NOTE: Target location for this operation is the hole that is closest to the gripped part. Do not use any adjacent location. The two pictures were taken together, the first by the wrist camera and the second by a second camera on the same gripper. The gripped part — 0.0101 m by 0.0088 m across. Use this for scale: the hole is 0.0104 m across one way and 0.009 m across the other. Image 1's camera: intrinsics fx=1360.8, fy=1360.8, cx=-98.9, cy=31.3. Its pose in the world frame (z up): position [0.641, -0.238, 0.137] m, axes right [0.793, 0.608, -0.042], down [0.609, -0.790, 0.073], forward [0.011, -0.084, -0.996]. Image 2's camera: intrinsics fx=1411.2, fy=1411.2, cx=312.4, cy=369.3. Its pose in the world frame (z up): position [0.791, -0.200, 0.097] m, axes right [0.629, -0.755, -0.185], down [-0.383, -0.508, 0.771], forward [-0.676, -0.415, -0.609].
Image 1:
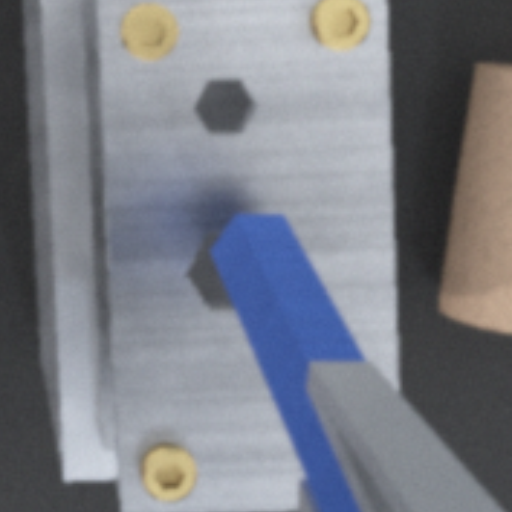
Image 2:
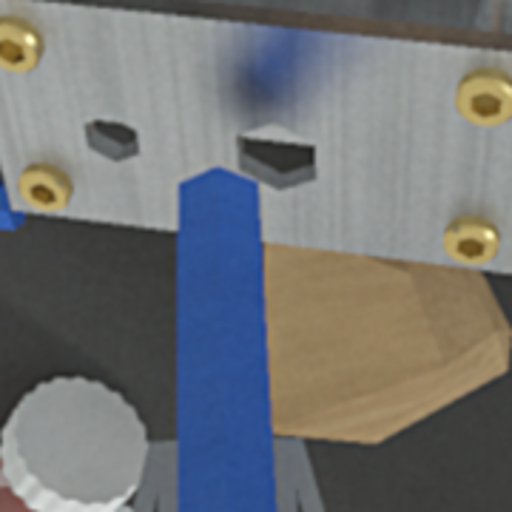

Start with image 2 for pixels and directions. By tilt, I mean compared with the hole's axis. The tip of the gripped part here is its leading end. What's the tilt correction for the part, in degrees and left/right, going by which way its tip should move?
14° right

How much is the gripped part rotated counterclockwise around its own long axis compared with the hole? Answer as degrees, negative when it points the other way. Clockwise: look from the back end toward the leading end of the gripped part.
-3

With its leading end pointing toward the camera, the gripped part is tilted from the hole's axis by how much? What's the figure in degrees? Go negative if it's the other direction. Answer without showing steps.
-4

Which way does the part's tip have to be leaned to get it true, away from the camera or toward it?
Toward
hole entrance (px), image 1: (232, 272)
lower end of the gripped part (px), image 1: (257, 250)
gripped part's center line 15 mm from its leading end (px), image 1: (292, 322)
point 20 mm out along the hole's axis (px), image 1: (271, 322)
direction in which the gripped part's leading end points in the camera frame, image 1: [0.02, -0.32, 0.95]
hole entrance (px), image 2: (275, 158)
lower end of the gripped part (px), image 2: (218, 200)
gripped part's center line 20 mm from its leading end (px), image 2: (222, 339)
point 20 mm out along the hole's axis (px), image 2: (237, 289)
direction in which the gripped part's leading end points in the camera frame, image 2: [-0.06, -0.77, 0.63]
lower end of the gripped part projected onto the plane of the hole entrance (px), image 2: (235, 146)
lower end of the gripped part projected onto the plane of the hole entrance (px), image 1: (240, 232)
